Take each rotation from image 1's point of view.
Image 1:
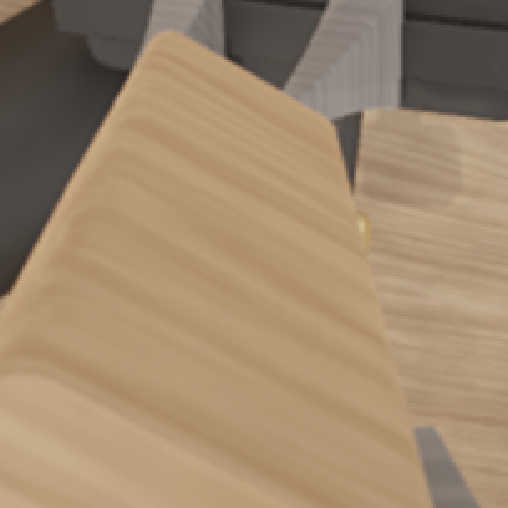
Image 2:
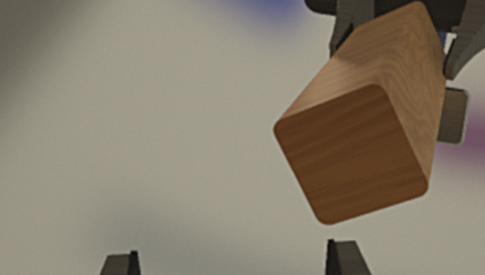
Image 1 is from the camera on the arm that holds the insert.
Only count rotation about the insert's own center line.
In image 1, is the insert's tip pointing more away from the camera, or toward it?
Away
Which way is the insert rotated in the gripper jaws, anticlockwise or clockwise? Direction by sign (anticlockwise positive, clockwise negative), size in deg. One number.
-30
